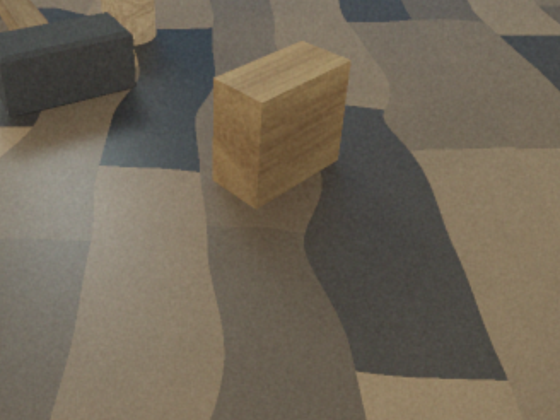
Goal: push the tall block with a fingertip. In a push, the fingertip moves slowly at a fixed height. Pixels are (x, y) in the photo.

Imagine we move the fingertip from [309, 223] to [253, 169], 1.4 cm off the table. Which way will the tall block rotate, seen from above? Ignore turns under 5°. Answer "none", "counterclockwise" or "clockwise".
clockwise
